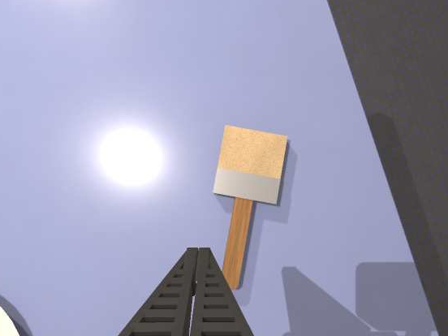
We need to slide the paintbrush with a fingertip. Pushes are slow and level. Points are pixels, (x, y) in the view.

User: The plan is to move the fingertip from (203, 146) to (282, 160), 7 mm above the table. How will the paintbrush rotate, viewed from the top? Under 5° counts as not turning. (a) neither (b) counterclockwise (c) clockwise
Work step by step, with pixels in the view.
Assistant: In the view, it goes mostly right.
The center of mass is at (245, 189).
The push's line passes above the center of mass.
Pushing right, above the center of mass, turns it clockwise.
Answer: c
